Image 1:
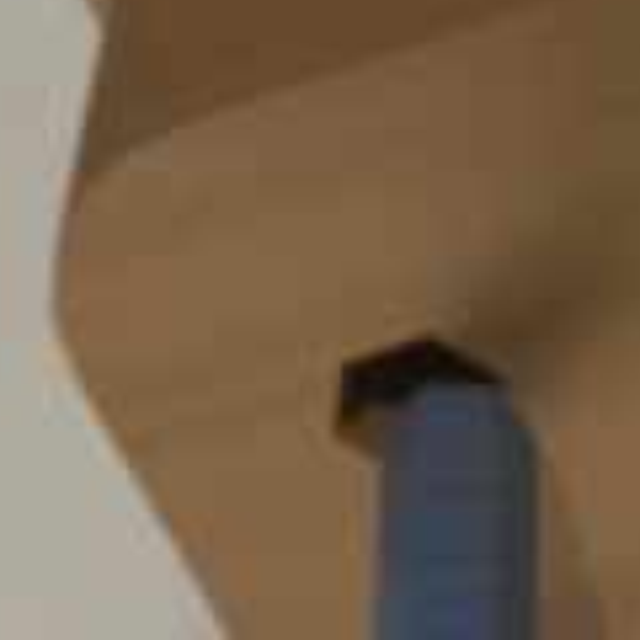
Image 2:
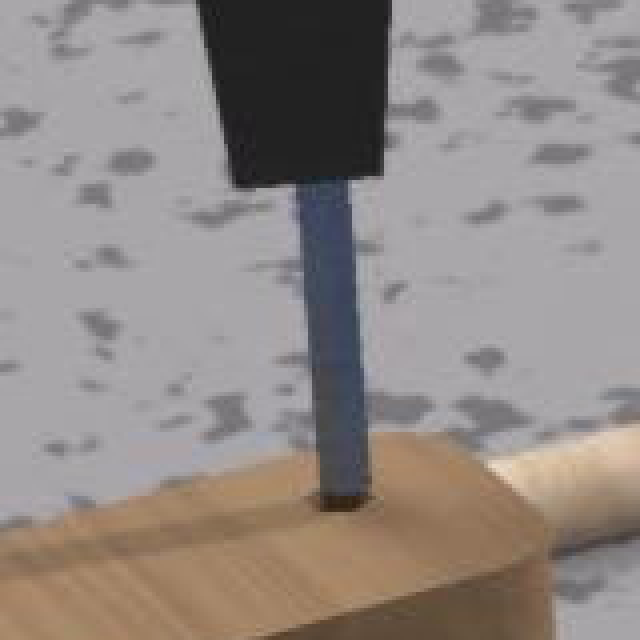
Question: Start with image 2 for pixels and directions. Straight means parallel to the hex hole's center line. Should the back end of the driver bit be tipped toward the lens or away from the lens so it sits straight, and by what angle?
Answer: Away from the lens, 3°
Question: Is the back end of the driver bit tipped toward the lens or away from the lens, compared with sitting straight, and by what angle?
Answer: Toward the lens, 3°
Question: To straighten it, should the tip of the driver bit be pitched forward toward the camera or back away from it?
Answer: The tip should be pitched forward toward the camera.
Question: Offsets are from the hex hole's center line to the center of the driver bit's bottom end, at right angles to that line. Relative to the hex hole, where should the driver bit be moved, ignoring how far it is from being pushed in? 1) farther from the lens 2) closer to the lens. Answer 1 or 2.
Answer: 1
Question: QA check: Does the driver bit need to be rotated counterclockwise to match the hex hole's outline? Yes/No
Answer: Yes
